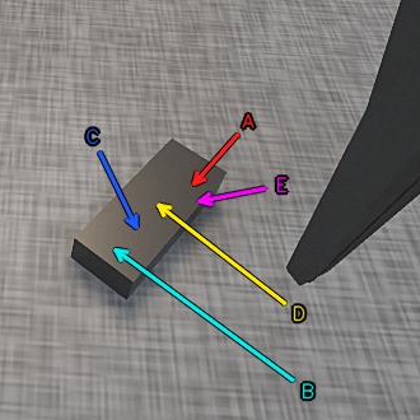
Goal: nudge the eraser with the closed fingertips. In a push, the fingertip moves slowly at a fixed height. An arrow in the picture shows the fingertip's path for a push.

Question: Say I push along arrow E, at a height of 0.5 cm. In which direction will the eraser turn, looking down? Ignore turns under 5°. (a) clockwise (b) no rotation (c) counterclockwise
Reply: c
